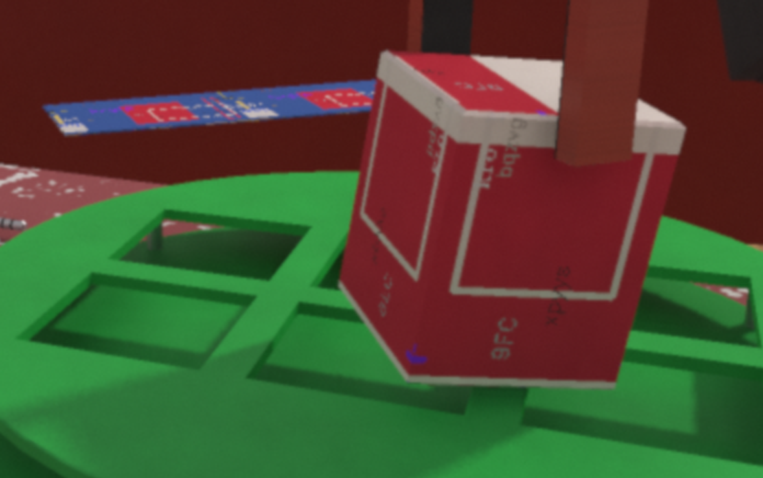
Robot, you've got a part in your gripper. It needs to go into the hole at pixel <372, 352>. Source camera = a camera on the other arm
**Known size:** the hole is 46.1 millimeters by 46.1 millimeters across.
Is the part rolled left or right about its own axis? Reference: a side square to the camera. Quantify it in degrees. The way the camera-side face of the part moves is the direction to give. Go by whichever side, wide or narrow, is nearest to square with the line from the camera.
right, 28°

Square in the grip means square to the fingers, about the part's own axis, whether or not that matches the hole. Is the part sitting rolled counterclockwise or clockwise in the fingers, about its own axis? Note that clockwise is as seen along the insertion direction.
clockwise

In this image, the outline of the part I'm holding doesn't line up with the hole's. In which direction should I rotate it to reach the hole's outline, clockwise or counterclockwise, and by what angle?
Clockwise, 31°.

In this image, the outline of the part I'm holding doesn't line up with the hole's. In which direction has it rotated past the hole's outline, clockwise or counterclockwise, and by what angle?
Counterclockwise, 31°.

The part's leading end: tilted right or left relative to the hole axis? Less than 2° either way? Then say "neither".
left
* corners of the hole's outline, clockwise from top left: (298, 301), (491, 328), (464, 415), (245, 378)
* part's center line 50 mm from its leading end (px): (514, 126)
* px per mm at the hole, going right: 4.5
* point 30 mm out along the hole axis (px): (378, 228)
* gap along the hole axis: 4 mm
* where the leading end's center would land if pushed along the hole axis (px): (465, 354)
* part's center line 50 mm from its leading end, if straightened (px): (481, 122)
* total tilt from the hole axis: 8°
